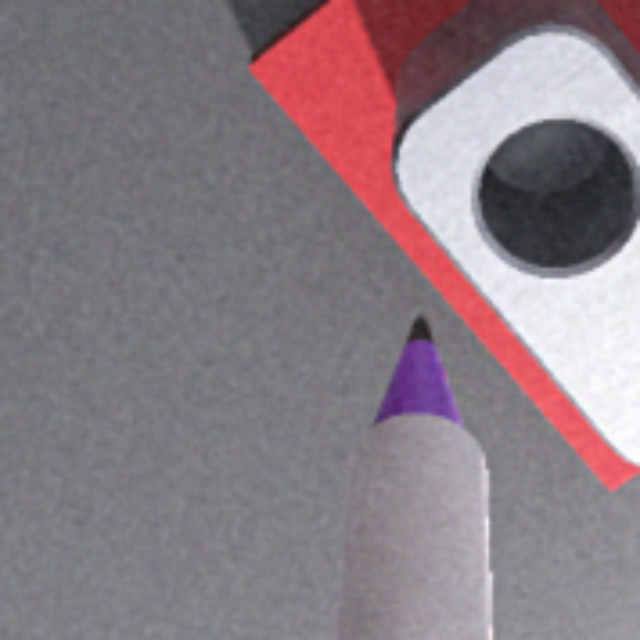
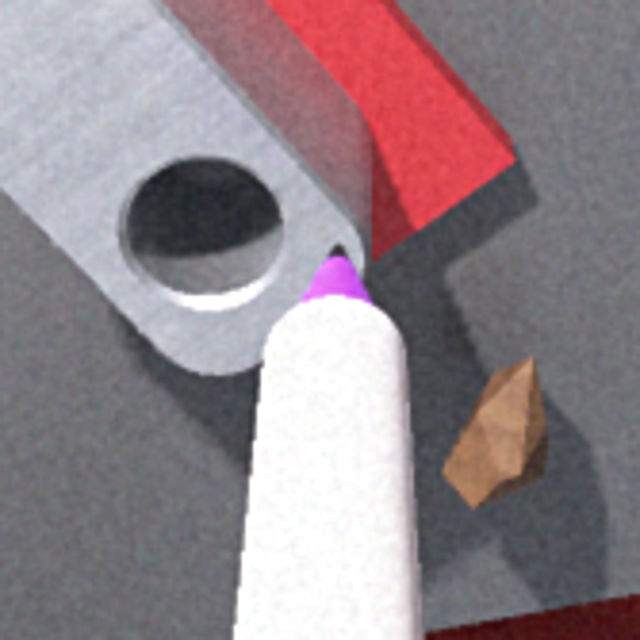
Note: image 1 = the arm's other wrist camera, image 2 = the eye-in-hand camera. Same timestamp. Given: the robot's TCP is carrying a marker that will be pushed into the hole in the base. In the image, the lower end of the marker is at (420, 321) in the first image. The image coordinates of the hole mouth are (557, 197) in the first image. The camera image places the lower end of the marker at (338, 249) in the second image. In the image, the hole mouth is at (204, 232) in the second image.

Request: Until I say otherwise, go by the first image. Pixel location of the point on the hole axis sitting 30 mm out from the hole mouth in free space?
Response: (573, 282)
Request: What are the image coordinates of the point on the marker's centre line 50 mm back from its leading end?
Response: (414, 582)
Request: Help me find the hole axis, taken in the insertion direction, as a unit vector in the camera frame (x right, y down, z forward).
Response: [-0.03, -0.38, 0.93]
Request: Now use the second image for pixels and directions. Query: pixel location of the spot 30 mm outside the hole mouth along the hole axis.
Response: (185, 358)
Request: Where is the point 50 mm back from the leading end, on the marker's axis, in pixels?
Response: (333, 448)
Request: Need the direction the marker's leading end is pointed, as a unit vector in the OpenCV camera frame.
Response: [-0.03, -0.27, 0.96]
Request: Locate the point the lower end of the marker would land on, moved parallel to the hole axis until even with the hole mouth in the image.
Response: (340, 171)
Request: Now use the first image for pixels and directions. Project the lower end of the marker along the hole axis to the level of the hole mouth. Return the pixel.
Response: (422, 261)
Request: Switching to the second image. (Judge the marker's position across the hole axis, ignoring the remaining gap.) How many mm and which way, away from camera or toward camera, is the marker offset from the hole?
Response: 10.4 mm toward the camera.
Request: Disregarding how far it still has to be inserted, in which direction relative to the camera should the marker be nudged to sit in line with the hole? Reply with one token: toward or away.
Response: away
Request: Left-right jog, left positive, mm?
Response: 16.3 mm
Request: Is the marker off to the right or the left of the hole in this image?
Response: The right
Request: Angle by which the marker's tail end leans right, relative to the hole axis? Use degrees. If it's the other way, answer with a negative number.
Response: -1
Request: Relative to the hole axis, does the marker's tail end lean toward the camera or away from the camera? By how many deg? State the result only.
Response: toward, 7 deg
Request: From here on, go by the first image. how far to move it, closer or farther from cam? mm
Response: closer, 7.3 mm
